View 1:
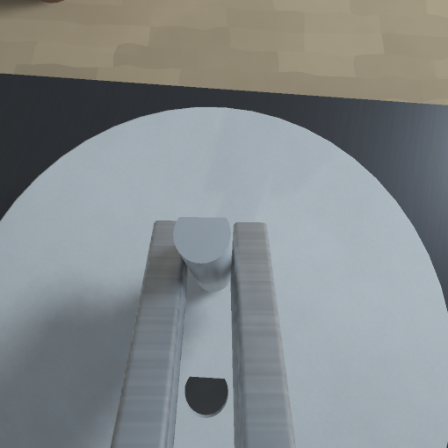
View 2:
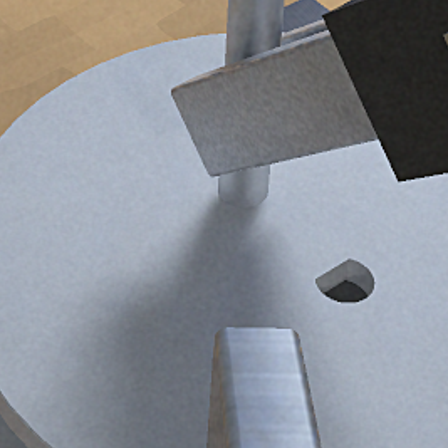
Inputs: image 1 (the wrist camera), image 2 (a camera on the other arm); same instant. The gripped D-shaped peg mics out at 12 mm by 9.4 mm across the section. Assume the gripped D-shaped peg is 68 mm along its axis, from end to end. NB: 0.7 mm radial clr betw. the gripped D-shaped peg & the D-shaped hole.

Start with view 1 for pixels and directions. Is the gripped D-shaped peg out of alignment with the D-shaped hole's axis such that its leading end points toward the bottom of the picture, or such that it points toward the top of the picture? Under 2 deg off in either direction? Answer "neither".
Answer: neither
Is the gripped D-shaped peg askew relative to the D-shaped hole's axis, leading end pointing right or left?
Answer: right
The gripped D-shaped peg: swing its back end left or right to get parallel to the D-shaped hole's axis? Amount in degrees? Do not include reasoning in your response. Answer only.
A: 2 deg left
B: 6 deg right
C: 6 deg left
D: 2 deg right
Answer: D
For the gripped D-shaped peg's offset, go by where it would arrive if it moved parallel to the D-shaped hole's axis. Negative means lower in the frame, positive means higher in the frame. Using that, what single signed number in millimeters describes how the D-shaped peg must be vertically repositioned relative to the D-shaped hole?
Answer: -34.5 mm
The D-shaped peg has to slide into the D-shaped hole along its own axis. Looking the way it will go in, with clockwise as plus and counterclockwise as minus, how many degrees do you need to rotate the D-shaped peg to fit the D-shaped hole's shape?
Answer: +3°
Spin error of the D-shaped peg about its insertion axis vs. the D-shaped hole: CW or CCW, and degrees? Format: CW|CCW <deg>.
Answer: CCW 3
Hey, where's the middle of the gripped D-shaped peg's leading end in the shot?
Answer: [213, 272]
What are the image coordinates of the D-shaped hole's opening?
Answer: [206, 392]
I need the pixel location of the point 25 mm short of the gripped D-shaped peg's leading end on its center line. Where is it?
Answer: [210, 261]
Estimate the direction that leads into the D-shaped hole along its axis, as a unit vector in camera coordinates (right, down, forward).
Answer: [-0.05, 0.38, 0.92]
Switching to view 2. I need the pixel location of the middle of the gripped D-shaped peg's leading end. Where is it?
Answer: [242, 189]
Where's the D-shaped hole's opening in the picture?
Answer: [344, 280]
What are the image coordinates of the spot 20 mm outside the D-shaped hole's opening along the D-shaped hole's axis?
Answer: [356, 216]
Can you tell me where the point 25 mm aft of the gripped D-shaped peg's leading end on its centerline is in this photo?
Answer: [248, 111]
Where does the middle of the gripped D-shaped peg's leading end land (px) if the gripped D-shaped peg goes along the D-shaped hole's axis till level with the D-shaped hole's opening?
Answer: [242, 190]
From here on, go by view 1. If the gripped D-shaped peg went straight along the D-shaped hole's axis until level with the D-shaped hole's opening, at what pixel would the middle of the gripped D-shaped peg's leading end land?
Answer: [213, 272]
